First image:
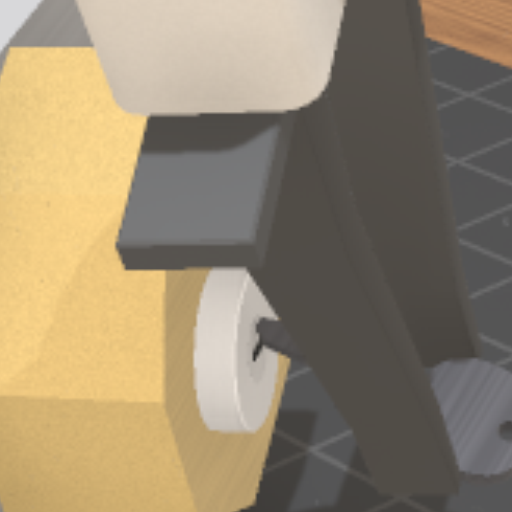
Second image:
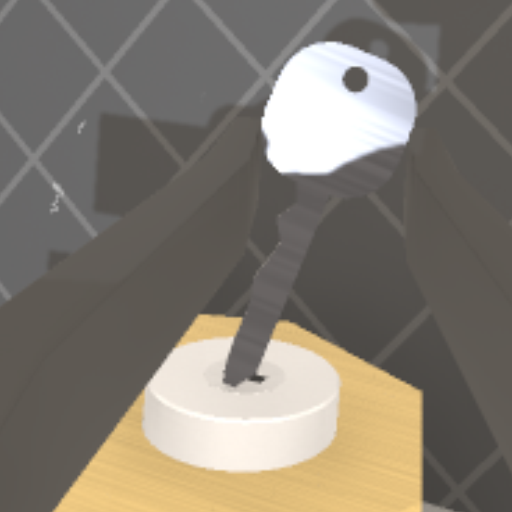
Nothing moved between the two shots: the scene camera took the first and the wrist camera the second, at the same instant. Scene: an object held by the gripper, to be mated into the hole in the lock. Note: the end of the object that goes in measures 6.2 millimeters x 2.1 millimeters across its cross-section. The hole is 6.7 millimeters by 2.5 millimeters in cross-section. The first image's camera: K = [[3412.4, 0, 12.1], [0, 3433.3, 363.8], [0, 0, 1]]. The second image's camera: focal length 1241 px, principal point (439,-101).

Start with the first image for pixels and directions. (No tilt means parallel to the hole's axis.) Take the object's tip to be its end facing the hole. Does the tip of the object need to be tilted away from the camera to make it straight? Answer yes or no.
no

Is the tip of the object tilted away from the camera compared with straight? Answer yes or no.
yes

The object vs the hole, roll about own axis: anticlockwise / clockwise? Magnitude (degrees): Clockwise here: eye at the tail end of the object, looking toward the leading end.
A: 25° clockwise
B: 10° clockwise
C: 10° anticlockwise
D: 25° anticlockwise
D

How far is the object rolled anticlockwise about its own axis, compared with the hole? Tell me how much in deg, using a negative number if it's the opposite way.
25

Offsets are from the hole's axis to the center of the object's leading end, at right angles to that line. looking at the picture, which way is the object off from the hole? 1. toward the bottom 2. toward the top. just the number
2

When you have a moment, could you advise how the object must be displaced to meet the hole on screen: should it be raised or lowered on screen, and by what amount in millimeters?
Lowered, 4.3 mm

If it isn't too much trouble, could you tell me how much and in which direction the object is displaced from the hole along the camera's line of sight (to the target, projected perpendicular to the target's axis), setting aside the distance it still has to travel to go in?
2.4 mm toward the camera

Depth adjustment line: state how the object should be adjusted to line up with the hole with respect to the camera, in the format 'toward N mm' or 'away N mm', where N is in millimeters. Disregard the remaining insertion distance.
away 2.4 mm
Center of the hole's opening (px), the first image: (257,348)
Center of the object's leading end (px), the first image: (258,323)
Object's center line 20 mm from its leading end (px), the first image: (361,370)
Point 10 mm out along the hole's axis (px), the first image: (313,351)
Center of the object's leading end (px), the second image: (228,383)
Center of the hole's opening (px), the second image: (244,375)
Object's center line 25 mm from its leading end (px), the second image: (296,220)
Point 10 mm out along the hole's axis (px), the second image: (250,310)
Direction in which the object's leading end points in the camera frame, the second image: [-0.38, 0.91, -0.17]
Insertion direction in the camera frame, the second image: [-0.09, 0.99, 0.05]
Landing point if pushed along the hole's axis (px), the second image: (228,387)
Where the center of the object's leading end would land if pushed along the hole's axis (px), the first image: (255,323)

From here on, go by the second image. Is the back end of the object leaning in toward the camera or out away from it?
away

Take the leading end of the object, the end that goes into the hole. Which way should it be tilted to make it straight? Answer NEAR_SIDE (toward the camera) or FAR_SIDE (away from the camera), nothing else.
FAR_SIDE
